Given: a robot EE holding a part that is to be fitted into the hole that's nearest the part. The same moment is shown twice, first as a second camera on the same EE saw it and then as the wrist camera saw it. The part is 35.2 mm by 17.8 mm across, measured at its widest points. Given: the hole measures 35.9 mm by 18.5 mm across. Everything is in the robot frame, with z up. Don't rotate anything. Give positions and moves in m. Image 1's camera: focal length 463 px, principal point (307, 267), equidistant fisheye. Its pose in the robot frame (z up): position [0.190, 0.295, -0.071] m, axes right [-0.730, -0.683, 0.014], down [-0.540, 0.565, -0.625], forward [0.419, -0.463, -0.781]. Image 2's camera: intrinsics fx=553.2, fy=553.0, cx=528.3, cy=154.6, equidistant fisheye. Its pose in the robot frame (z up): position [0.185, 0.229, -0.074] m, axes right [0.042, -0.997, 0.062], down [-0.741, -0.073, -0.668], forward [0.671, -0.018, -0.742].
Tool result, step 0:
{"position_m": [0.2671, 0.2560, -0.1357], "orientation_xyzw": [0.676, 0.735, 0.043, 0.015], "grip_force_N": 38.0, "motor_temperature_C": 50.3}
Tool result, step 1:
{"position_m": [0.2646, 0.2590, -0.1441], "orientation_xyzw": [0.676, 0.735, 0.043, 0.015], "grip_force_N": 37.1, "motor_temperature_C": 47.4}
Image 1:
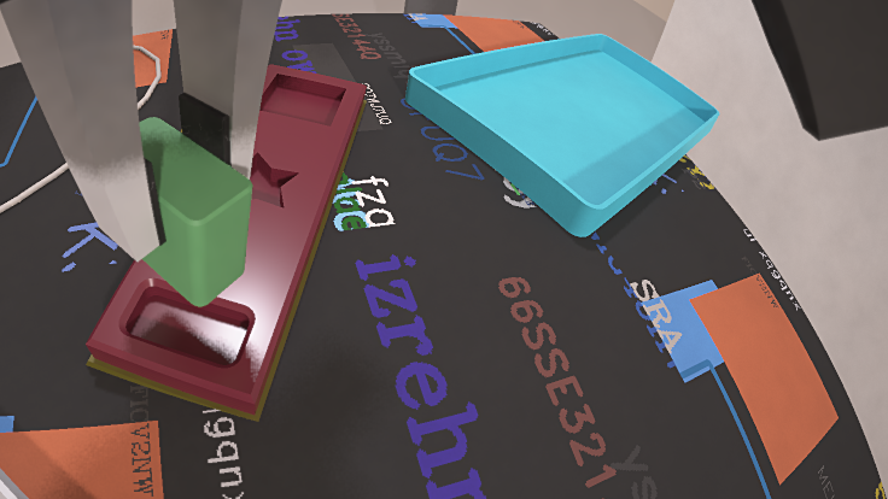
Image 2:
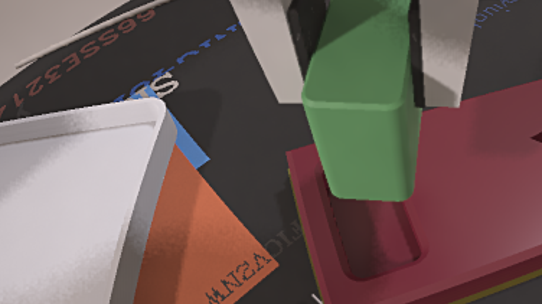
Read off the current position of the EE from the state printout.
[0.2646, 0.2590, -0.1441]

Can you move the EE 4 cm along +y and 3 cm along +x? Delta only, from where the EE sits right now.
[0.0300, 0.0400, 0.0000]

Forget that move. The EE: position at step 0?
[0.2671, 0.2560, -0.1357]
